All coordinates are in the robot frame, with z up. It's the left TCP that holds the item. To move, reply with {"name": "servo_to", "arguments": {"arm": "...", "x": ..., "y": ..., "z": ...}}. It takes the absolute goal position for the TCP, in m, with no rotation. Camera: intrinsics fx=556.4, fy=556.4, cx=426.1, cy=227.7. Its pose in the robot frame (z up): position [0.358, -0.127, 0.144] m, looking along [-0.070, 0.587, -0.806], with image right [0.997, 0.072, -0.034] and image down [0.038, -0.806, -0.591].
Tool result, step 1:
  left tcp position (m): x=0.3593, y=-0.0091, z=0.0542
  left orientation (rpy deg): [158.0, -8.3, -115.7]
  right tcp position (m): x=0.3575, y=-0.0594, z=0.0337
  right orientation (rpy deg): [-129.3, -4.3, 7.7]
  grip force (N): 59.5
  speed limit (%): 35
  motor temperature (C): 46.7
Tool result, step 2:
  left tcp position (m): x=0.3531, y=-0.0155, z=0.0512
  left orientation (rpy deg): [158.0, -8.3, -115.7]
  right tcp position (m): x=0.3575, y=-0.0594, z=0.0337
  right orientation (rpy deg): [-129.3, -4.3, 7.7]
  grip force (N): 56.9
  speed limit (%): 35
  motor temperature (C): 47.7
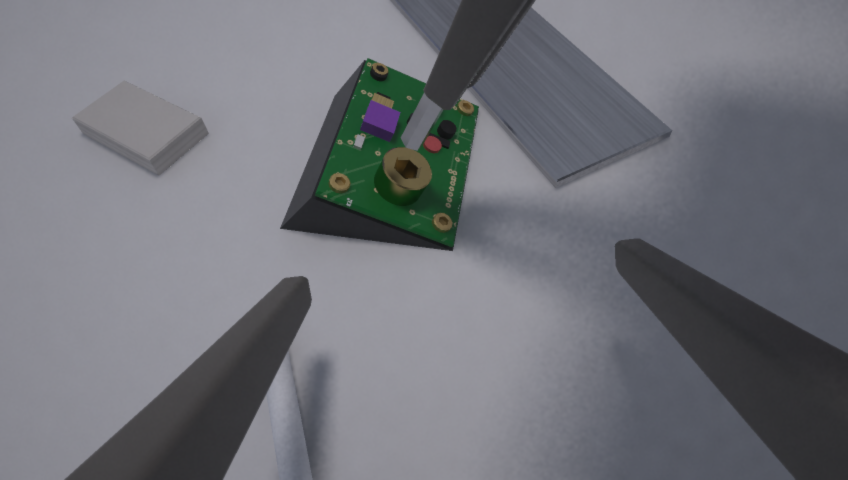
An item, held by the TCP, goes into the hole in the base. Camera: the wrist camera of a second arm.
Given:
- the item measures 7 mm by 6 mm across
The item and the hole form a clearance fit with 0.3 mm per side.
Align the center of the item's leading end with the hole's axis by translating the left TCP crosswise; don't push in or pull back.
{"name": "servo_to", "arguments": {"arm": "left", "x": 0.3553, "y": -0.0170, "z": 0.0502}}

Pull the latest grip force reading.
56.9 N
